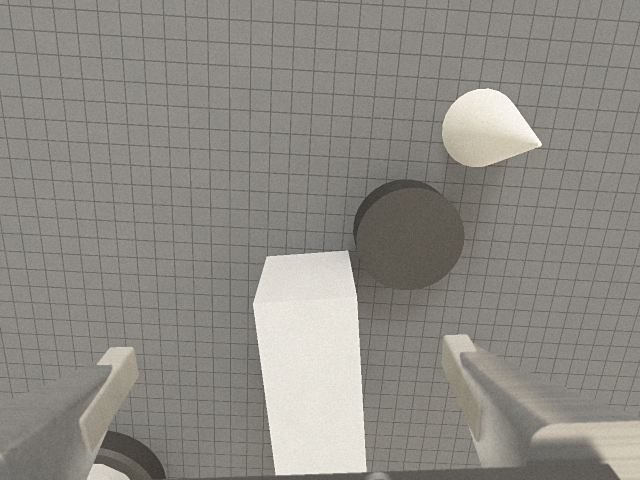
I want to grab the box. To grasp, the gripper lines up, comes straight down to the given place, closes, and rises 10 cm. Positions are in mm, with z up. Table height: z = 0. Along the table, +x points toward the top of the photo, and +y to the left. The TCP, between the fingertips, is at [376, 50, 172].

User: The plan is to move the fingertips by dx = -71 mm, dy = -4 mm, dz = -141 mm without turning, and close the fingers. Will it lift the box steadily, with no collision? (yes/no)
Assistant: yes

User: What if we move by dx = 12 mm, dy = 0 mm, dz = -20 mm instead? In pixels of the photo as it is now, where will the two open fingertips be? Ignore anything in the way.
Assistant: [156, 290] and [427, 280]

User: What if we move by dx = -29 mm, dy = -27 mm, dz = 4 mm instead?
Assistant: [241, 457] and [532, 446]

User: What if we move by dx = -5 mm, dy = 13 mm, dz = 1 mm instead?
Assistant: [91, 380] and [394, 369]

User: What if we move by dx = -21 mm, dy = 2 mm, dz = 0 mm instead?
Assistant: [138, 424] and [428, 414]

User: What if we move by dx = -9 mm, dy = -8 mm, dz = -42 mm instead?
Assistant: [204, 317] and [430, 309]

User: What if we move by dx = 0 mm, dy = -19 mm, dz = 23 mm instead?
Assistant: [185, 418] and [553, 405]
